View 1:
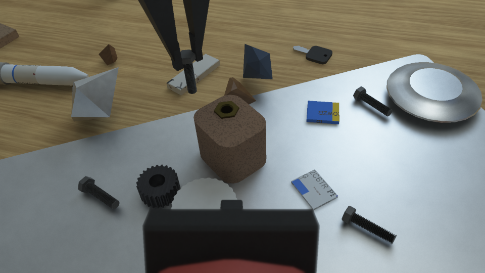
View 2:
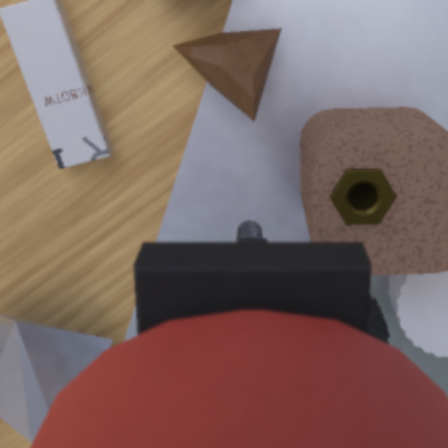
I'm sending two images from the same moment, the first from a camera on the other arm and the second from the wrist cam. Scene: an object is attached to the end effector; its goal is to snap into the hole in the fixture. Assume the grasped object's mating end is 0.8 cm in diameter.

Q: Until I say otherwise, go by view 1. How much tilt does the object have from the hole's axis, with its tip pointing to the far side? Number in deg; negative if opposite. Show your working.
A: Tip at [192, 91]
30 mm back along its center line: [187, 63]
If it were straight, that would be at [187, 63]
The difference has a component of 0.0 px to the near side
At about 0.75 px/mm, that's 0.0 / 0.75 = 0.0 mm
Its tail end leans asin(0.0 / 30) = 0° that way
So: 0
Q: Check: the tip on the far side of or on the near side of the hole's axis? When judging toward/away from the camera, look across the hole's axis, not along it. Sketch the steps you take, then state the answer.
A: View 1: tip at [192, 91], hole at [226, 108]
View 2: tip at [249, 231], hole at [363, 198]
Let g be the gap along the axis, d the offset away from view 1's camera, and s the offset to the right in view 1
s ≈ -26.2 mm
In view 1 it looks 17.9 mm out along the axis: 0.73 g + 0.68 d + 0.04 s = 17.9
In view 2 it looks -5.9 mm out along the axis: 0.41 g - 0.75 d - 0.52 s = -5.9
Solving: g = 1.1 mm, d = 26.7 mm
So: far side
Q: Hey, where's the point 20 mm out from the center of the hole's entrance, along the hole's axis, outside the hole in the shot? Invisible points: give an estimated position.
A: [224, 90]
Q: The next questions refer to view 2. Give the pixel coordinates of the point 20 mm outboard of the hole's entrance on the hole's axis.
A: [377, 224]
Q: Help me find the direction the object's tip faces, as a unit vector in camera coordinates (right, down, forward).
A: [-0.02, -0.27, 0.96]
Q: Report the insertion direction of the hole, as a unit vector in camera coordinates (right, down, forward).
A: [-0.02, -0.27, 0.96]
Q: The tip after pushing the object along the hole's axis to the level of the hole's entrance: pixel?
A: [249, 229]
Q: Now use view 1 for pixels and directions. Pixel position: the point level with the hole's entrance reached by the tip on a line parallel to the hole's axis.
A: [192, 92]
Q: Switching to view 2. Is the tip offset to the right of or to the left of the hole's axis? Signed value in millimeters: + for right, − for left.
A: -37.1
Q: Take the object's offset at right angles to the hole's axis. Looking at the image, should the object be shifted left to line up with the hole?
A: No
